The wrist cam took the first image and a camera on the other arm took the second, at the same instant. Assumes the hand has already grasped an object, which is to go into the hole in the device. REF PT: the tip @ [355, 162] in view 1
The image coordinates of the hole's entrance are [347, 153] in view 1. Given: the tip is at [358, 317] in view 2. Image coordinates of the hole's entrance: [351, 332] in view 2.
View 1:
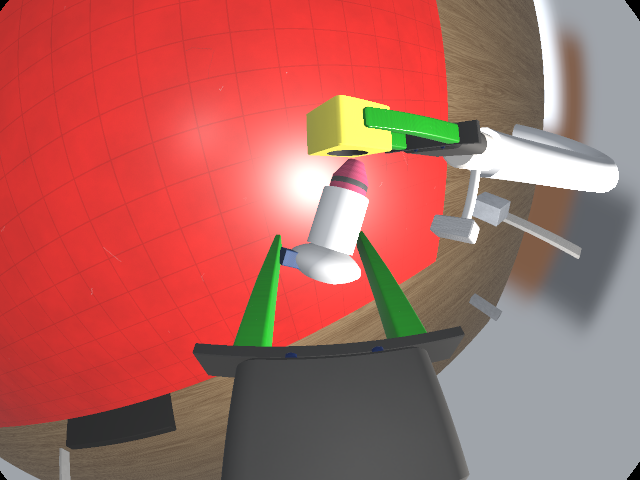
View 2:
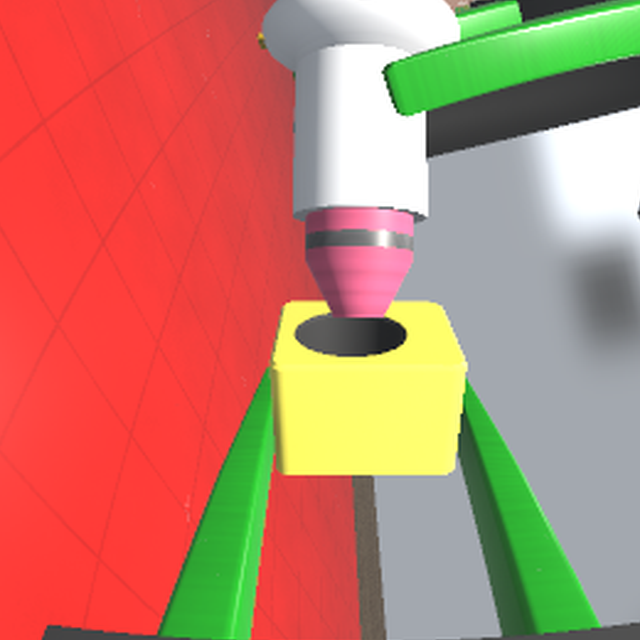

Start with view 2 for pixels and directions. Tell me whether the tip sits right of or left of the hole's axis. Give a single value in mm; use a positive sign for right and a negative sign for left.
1.8
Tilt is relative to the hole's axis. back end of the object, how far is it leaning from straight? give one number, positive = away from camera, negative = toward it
+22.2°
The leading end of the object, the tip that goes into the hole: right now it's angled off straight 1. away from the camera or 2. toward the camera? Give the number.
2
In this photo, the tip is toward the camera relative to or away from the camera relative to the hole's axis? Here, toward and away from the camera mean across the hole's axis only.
Toward
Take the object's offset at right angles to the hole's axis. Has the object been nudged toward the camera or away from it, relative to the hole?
Toward it
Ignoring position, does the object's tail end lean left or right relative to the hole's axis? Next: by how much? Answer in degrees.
0.0°
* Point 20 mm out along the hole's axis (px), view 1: [348, 179]
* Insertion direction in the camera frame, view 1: [-0.03, -0.98, -0.21]
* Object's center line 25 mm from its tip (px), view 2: [359, 222]
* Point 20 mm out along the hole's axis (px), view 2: [351, 262]
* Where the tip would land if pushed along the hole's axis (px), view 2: [357, 341]
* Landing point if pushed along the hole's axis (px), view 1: [355, 153]
